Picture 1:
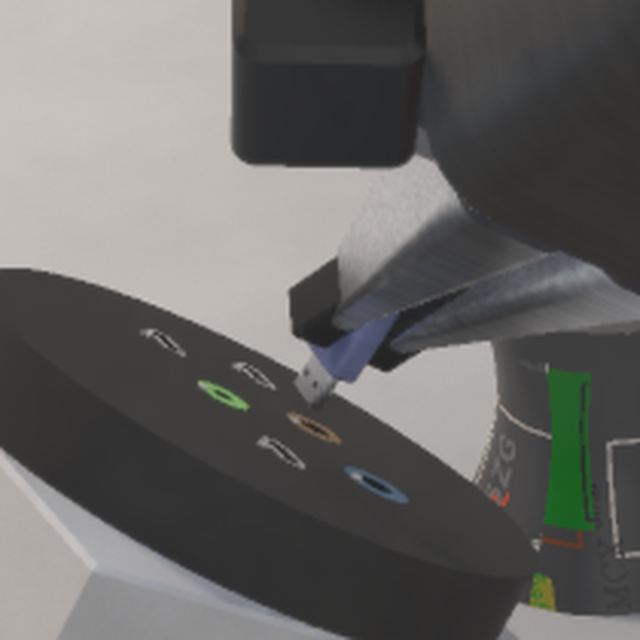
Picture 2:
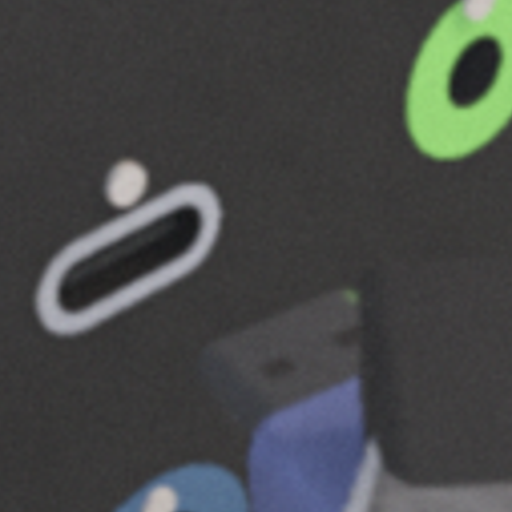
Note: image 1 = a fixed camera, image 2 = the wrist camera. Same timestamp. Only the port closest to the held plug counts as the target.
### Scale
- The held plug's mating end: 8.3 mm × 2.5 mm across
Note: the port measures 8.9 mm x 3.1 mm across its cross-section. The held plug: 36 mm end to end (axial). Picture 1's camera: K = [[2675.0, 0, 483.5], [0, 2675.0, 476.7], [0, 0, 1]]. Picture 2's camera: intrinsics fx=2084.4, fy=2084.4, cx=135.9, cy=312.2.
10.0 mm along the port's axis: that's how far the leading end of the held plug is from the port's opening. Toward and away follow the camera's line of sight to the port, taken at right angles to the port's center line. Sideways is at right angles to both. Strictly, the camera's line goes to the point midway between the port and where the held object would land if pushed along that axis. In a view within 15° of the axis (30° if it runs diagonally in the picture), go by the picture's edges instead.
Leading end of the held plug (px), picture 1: (306, 397)
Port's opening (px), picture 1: (283, 452)
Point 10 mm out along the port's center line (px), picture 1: (311, 399)
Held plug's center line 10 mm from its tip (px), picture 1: (338, 347)
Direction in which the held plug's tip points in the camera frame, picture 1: [-0.54, 0.79, 0.30]
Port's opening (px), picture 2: (130, 258)
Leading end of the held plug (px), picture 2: (273, 335)
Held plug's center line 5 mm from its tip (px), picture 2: (337, 396)
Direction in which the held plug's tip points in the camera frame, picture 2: [-0.49, -0.50, 0.71]
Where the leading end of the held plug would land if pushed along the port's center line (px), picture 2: (132, 238)
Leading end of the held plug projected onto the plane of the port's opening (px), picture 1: (278, 450)
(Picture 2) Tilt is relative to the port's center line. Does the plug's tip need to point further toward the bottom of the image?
Yes
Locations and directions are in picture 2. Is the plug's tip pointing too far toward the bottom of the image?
No
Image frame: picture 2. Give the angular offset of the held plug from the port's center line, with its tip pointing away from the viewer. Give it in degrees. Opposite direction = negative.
6
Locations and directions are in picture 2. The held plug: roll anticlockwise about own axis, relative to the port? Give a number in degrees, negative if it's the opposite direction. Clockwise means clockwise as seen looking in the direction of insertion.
0
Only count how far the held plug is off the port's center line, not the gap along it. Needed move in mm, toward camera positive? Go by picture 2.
-1 mm
